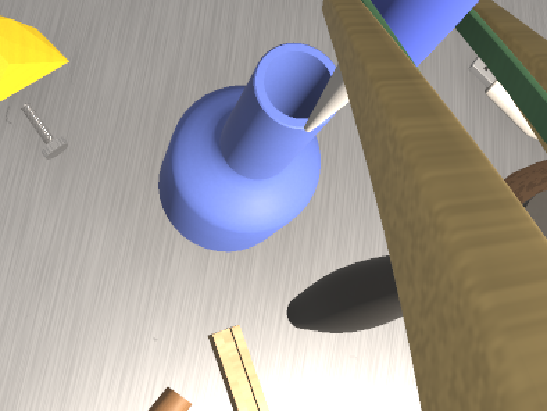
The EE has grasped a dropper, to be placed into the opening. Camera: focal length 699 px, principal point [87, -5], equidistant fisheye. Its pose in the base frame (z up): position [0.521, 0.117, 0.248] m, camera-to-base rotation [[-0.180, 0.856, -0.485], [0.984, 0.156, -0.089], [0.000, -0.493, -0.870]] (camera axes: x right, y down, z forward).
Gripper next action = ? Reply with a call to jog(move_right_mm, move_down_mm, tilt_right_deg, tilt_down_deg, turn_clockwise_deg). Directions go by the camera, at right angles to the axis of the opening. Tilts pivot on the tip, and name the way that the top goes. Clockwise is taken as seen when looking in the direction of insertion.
jog(-0.8, -11.1, 0, 0, 0)
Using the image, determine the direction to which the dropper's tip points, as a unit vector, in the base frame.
[0.00, 0.00, -1.00]
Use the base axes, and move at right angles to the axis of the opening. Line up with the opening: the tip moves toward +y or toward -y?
-y
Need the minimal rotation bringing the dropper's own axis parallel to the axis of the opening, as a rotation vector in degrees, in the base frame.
[0, 0, 0]
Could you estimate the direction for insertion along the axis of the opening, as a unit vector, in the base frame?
[0.00, 0.00, -1.00]
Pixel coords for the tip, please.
[308, 127]
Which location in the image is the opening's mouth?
[299, 84]
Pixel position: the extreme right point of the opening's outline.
[333, 83]
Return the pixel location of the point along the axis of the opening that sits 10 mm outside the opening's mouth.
[311, 67]
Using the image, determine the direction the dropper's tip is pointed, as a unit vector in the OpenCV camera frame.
[0.00, 0.49, 0.87]
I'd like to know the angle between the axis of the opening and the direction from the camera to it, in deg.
28
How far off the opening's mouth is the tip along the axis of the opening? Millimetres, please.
0 mm
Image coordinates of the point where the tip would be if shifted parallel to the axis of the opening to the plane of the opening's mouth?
[307, 128]
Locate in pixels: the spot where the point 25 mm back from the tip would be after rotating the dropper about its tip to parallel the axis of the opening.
[342, 87]
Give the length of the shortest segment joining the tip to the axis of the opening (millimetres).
11
